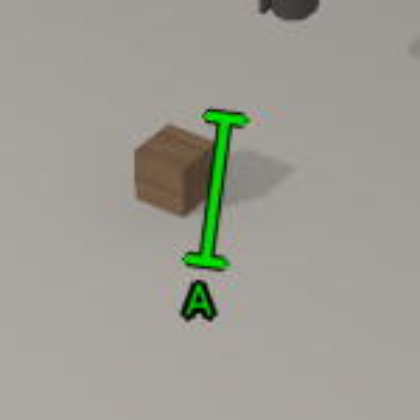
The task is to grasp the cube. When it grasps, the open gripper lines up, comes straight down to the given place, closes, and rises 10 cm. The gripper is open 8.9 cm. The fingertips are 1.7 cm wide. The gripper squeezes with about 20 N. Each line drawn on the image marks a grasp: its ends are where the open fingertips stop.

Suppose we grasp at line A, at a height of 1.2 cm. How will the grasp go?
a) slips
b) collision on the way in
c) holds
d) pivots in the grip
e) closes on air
a
